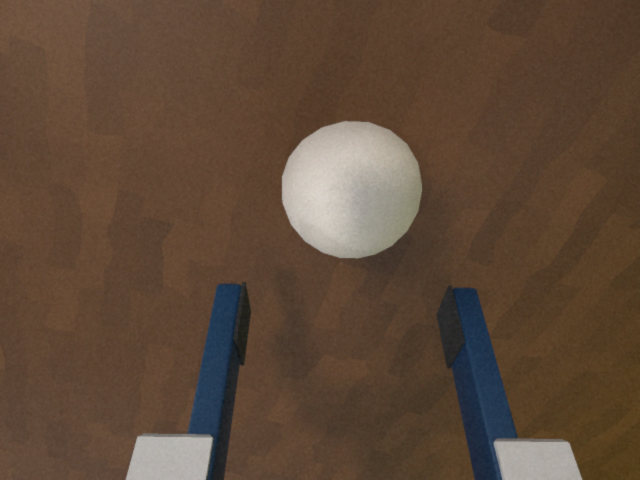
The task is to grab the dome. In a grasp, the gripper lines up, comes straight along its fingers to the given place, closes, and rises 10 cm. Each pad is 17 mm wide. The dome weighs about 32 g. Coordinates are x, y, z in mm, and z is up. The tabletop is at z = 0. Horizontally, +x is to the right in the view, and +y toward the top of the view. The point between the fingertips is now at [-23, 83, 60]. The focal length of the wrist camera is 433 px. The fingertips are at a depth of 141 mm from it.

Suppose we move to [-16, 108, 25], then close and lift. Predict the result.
It slips out of the fingers as they lift.

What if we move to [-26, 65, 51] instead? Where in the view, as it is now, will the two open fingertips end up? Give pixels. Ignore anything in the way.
[246, 319] and [419, 322]

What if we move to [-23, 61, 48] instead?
[258, 321] and [425, 324]
